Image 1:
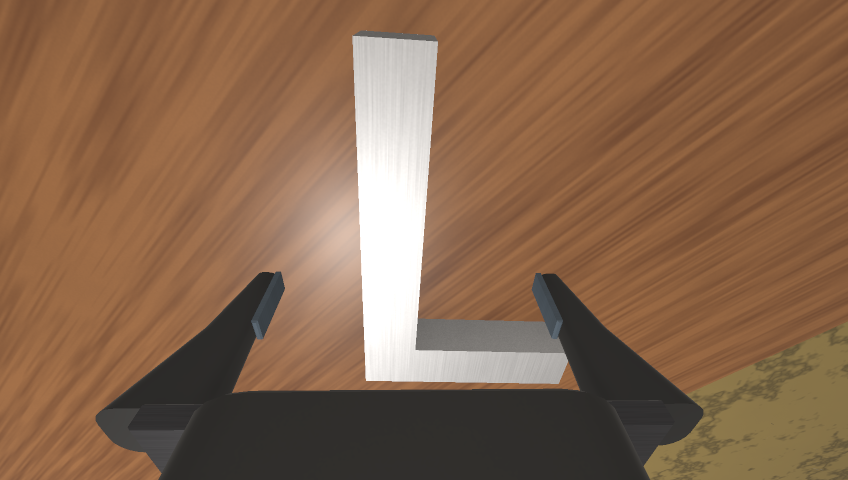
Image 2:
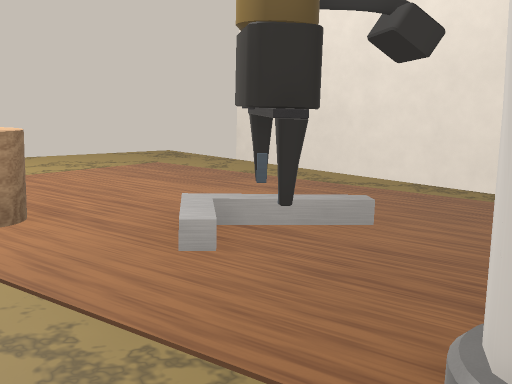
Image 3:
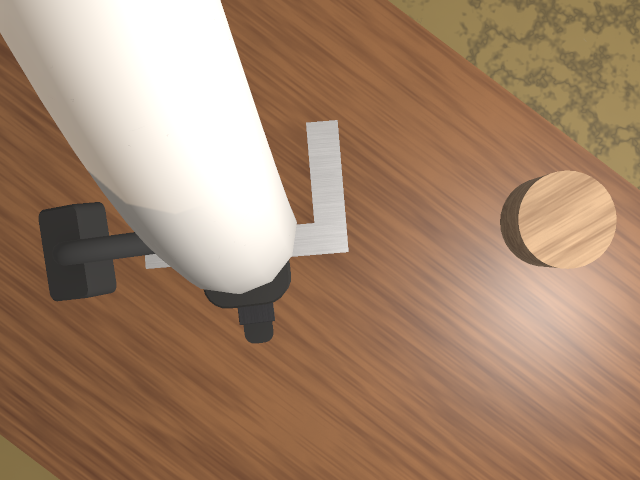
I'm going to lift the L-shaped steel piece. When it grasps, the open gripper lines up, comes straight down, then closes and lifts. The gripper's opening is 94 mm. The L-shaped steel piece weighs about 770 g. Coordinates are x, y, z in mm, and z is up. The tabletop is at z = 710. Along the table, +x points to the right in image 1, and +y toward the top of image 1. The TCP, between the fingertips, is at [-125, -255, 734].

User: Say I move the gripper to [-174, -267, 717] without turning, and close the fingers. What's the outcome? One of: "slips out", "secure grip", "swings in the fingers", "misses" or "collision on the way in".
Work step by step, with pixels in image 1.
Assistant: Open fingertips: [187, 277] and [407, 278]
Their height above the table: 7 mm
Way in: a finger hits the L-shaped steel piece at [408, 290].
Answer: collision on the way in
